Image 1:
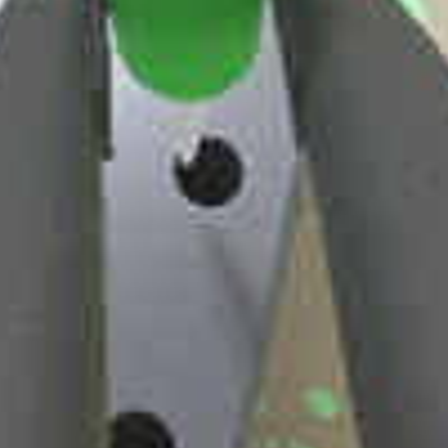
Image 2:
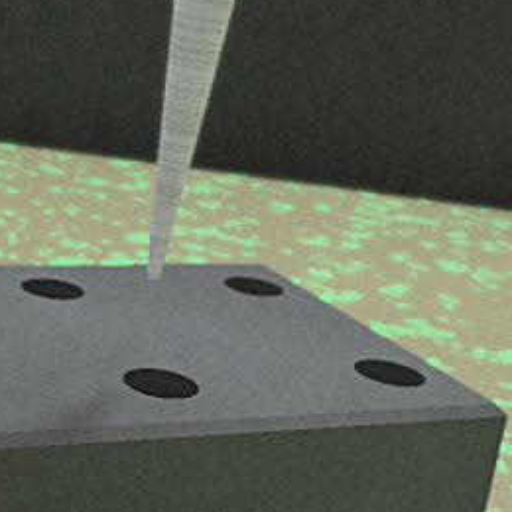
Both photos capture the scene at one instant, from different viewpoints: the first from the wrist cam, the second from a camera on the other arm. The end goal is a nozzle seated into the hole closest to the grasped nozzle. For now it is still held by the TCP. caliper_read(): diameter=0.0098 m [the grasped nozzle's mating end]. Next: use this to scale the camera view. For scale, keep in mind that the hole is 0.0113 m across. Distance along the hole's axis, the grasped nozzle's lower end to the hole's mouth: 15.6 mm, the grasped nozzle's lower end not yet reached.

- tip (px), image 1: (186, 157)
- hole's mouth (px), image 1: (208, 171)
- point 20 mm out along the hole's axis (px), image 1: (205, 135)
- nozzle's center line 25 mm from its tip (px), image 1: (186, 105)
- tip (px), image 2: (152, 277)
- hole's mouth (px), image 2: (160, 383)
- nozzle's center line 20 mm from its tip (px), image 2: (177, 144)
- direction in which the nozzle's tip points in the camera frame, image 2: [-0.15, 0.95, 0.28]
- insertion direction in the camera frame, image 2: [-0.12, 0.96, 0.26]
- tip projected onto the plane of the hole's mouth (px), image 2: (137, 377)
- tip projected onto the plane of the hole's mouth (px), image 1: (190, 183)

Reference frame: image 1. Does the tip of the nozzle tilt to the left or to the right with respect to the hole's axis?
left

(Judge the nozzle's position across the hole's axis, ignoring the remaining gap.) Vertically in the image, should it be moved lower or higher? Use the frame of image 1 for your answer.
Higher
